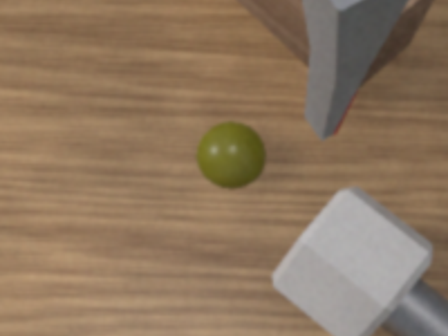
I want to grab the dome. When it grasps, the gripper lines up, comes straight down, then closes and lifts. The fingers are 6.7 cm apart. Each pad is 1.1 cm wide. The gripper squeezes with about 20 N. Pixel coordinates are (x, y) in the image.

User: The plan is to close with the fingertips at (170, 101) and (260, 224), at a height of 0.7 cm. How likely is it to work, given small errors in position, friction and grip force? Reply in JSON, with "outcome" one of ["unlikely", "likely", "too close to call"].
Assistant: {"outcome": "too close to call"}
